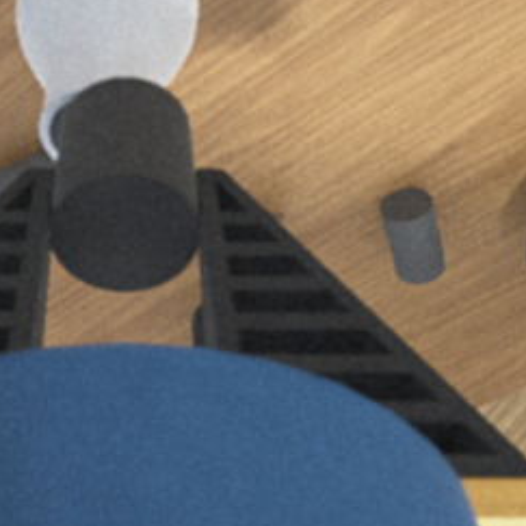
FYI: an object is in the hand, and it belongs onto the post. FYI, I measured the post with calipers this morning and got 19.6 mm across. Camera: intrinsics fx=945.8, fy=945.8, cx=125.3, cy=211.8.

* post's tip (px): (92, 133)
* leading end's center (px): (125, 133)
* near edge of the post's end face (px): (95, 88)
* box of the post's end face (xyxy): [39, 88, 144, 175]
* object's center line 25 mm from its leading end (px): (124, 216)
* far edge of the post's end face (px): (88, 175)
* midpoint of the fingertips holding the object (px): (125, 182)
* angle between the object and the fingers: 0°
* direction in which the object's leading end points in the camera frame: [0.00, -0.61, 0.79]
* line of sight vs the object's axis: 33°

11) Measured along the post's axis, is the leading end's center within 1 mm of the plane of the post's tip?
yes
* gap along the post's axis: 1 mm
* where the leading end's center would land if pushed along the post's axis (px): (125, 131)

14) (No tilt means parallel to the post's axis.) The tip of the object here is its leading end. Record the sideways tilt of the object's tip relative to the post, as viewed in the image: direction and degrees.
Left, 2°

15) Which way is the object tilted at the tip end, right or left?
Left

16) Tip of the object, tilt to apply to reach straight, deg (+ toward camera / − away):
2°

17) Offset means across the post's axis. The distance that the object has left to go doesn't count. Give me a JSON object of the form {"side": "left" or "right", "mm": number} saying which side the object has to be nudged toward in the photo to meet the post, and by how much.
{"side": "left", "mm": 6}

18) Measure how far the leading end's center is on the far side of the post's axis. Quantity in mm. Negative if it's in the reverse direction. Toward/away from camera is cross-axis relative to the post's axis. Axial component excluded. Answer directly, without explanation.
-1

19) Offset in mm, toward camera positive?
1 mm
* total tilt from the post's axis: 3°
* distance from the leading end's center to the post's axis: 6 mm
